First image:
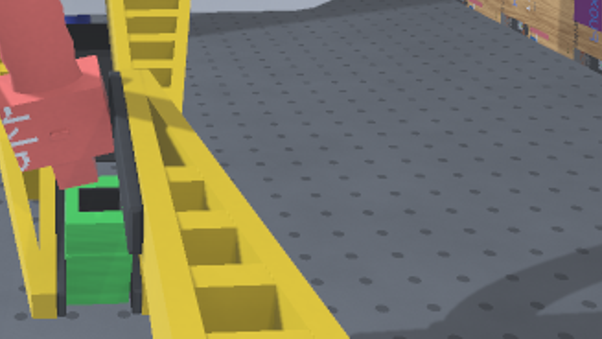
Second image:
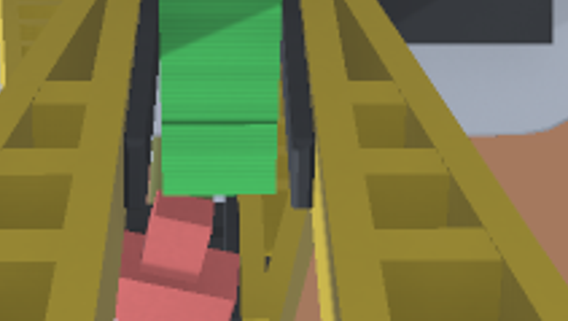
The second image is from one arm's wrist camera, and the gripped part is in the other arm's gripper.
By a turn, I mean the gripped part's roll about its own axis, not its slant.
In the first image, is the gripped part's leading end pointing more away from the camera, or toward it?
Away
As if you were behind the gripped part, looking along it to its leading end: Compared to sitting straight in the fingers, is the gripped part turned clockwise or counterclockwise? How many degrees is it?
4° counterclockwise
